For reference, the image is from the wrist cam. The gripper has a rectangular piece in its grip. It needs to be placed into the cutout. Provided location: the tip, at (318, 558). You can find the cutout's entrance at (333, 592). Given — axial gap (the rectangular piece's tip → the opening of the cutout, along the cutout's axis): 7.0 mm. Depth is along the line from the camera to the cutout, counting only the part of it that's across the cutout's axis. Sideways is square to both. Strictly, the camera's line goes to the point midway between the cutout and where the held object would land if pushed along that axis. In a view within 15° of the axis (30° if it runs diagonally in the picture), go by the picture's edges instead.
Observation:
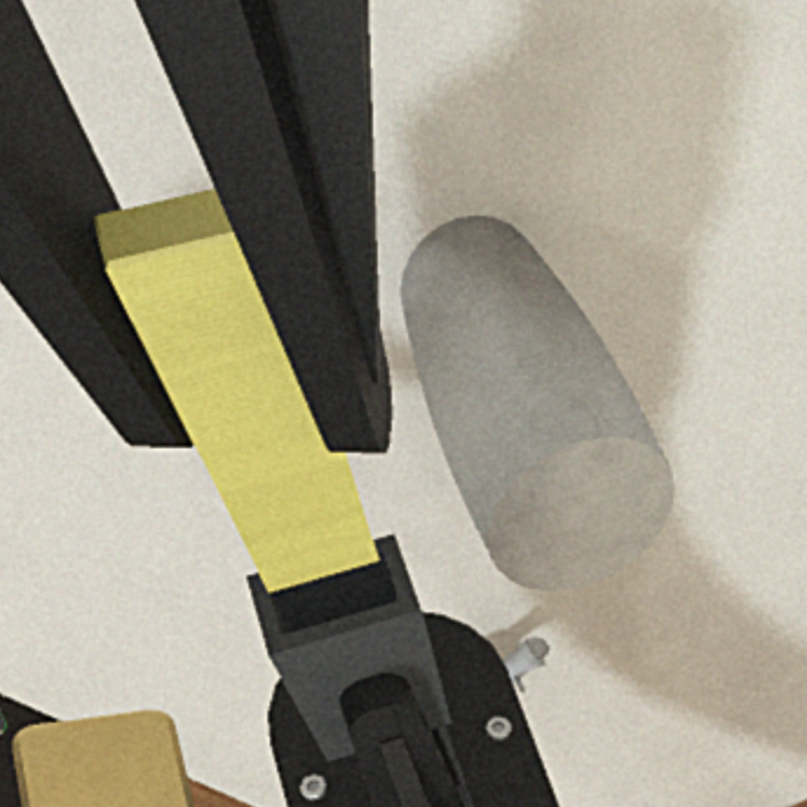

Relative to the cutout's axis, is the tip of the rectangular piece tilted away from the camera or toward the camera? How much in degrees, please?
0°
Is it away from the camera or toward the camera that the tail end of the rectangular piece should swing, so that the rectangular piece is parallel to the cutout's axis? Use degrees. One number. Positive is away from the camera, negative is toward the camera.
0
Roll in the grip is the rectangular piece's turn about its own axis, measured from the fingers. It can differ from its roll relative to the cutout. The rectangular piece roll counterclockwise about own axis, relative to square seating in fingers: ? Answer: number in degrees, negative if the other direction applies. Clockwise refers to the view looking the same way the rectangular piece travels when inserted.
21
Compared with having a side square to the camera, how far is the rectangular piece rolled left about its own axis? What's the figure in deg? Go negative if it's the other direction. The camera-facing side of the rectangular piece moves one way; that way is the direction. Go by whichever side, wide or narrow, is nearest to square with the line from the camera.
3
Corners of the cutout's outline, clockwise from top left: (266, 584), (382, 551), (399, 600), (281, 635)
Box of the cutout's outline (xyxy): [266, 551, 399, 635]
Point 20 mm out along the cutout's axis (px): (284, 472)
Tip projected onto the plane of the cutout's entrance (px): (333, 595)
